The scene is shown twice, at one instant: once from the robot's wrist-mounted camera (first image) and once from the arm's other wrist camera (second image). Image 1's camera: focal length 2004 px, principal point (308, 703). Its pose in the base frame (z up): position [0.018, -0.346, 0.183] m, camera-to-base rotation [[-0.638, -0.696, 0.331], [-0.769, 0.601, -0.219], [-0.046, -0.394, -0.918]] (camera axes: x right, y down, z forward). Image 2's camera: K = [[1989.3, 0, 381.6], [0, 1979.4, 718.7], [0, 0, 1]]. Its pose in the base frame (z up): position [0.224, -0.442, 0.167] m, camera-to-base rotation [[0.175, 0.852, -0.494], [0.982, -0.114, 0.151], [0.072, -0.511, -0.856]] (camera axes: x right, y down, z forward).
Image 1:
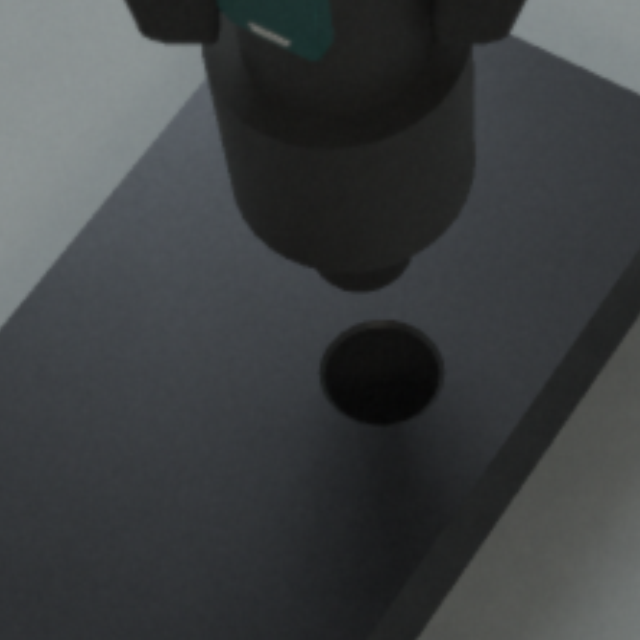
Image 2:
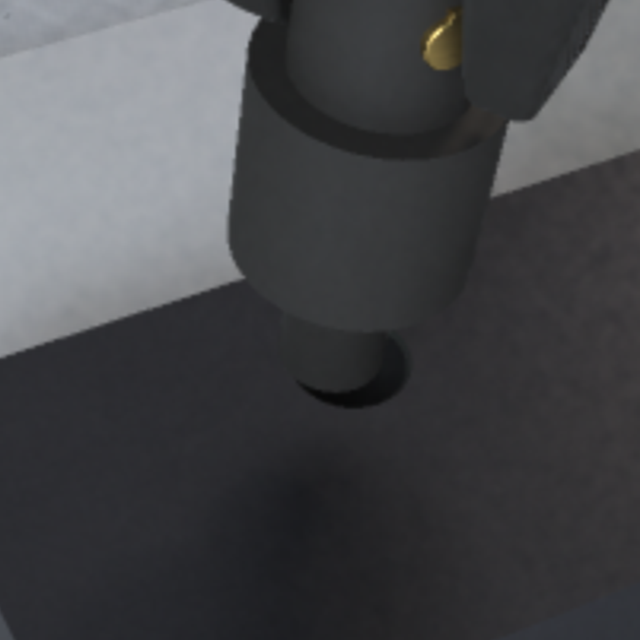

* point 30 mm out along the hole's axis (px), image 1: (377, 171)
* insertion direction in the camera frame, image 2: [-0.07, 0.51, 0.86]
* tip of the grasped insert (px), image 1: (362, 249)
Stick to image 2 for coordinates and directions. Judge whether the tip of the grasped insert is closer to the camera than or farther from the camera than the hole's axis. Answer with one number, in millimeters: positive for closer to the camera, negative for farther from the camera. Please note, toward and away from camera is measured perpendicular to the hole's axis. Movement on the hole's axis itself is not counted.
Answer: 7.5
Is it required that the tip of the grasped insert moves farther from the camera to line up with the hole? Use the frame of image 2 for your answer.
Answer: yes
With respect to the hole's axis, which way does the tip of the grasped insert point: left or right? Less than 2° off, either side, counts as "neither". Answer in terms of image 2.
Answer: left
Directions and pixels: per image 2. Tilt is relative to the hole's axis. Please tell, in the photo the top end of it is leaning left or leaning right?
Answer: right
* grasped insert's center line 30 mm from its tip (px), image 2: (378, 88)
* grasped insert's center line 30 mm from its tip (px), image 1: (338, 47)
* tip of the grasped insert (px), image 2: (329, 355)
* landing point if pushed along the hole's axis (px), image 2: (325, 418)
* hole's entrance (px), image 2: (350, 360)
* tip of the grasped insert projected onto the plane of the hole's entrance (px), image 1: (364, 305)
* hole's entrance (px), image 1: (381, 372)
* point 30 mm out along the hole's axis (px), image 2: (371, 123)
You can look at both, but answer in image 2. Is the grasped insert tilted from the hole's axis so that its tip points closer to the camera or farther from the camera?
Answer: closer
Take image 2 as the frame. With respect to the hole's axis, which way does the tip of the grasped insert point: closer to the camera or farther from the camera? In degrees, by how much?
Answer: closer, 3°
